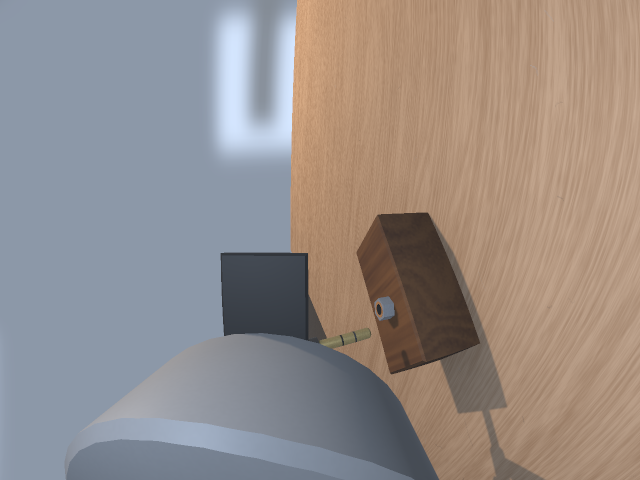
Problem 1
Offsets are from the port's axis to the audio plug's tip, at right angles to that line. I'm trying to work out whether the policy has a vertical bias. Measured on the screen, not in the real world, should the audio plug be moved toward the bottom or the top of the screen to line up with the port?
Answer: Top
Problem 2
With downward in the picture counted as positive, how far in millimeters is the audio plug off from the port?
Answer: +12 mm
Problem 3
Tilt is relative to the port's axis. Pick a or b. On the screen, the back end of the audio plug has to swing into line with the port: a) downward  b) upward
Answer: b
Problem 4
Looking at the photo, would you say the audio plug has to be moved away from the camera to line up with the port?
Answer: Yes
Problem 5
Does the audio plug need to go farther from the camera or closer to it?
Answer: Farther from the camera, by 2 mm.
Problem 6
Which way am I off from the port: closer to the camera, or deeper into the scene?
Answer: Closer to the camera.
